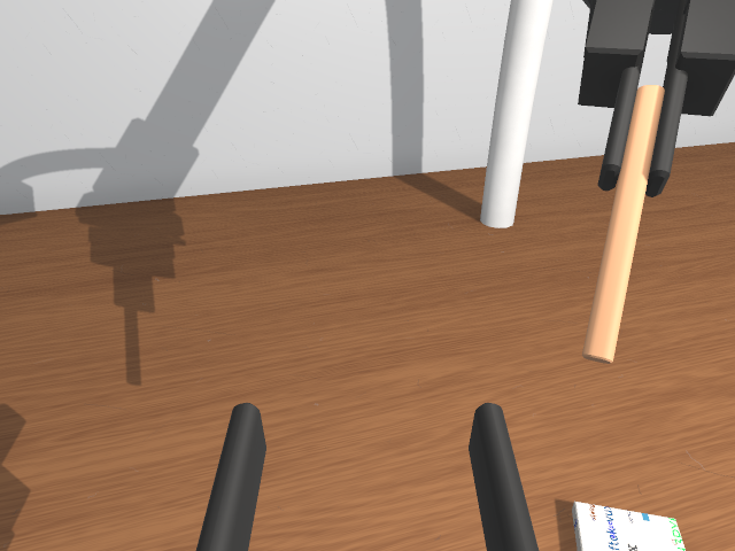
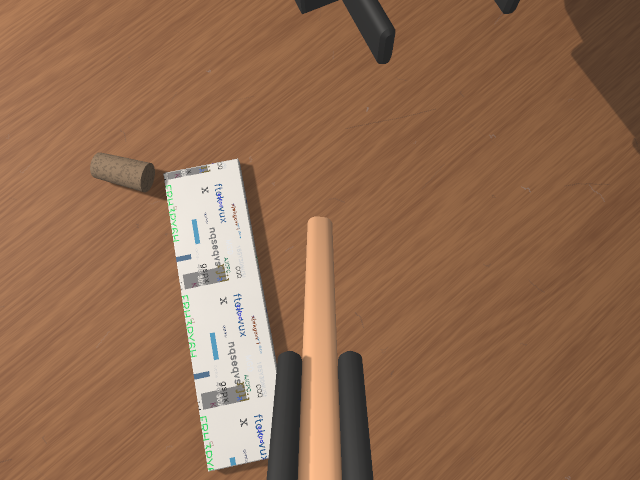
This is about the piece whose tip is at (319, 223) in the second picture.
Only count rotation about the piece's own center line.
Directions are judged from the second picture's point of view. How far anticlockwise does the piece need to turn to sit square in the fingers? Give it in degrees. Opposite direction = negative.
+7.0
